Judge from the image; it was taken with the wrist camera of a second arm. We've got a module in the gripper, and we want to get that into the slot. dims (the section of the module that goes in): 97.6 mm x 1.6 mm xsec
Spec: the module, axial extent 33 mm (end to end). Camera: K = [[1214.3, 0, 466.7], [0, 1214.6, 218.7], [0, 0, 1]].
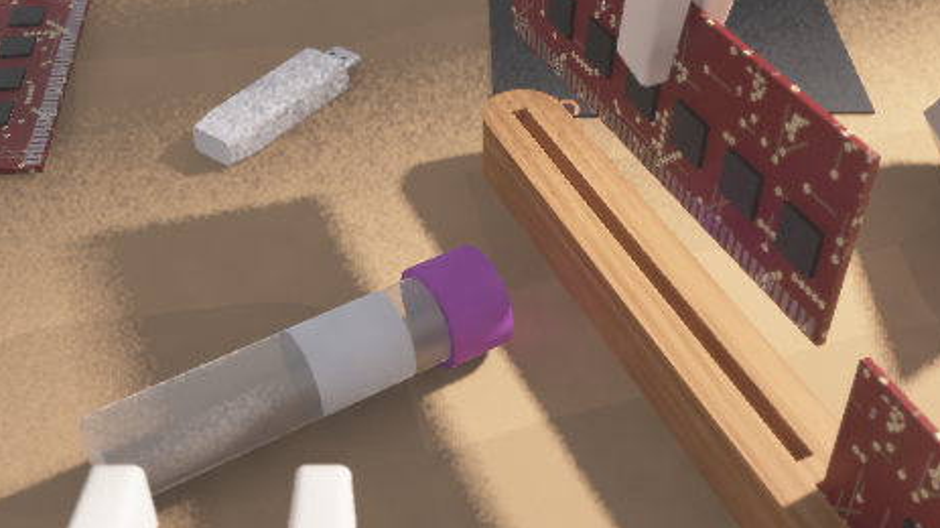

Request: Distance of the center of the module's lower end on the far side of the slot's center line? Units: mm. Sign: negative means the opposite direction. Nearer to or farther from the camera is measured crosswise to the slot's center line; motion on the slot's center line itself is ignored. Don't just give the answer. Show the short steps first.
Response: Bottom at x=642, y=160, slot at x=638, y=255
Gap along the axis ≈ 19.0 mm
Pushed straight in, it lands at x=632, y=243
Its miss has a component of 11.1 px further from the camera
Scale that way ≈ 3.69 px/mm
Offset = 11.1 / 3.69 = 3.0 mm
So: +3.0
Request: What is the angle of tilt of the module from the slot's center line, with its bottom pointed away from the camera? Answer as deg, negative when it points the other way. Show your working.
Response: Bottom at x=642, y=160
10 mm back along its center line: x=649, y=110
If it were straight, that would be at x=647, y=112
The difference has a component of 1.4 px further from the camera
At about 3.49 px/mm, that's 1.4 / 3.49 = 0.4 mm
Its back end leans asin(0.4 / 10) = 2° that way, so its bottom points nearer to the camera
So: -2
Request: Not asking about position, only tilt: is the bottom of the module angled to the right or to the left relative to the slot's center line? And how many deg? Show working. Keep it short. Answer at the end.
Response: Bottom at x=642, y=160
10 mm back along its center line: x=649, y=110
If it were straight, that would be at x=647, y=112
The difference has a component of 1.9 px to the right
At about 6.12 px/mm, that's 1.9 / 6.12 = 0.3 mm
Its back end leans asin(0.3 / 10) = 2° that way, so its bottom points to the left
So: 2° left
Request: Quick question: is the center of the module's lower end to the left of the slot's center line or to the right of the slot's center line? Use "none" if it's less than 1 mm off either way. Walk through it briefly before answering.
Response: Bottom at x=642, y=160, slot at x=638, y=255
Gap along the axis ≈ 19.0 mm
Pushed straight in, it lands at x=632, y=243
Its miss has a component of 7.1 px to the left
Scale that way ≈ 5.63 px/mm
Offset = 7.1 / 5.63 = 1.3 mm
So: Left
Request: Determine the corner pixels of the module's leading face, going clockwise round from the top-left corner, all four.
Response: x=517, y=33, x=524, y=32, x=813, y=333, x=804, y=336
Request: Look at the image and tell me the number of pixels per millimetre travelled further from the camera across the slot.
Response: 3.7
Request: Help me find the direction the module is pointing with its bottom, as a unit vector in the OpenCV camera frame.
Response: [-0.03, 0.78, 0.62]
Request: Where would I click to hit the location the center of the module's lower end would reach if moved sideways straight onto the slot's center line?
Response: x=648, y=171
